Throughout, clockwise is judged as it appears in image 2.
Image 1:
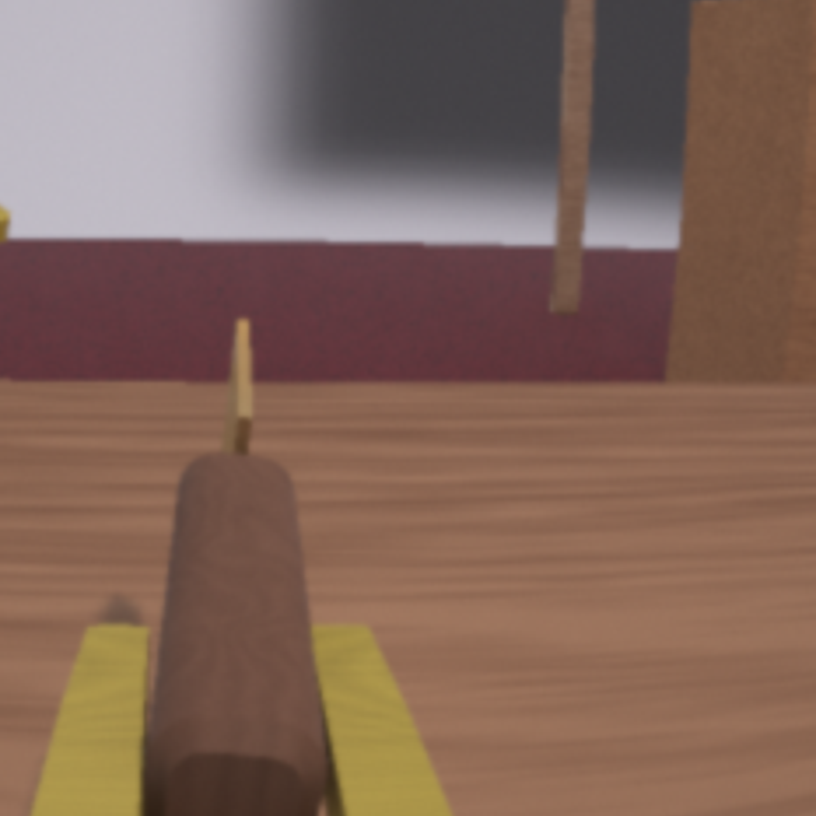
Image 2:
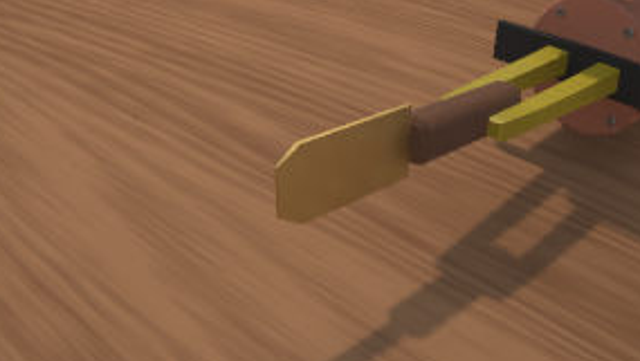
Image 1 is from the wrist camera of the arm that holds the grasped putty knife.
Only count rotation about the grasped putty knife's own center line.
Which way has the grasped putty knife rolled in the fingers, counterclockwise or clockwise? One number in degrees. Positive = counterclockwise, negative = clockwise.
5.8

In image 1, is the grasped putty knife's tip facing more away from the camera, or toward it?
away
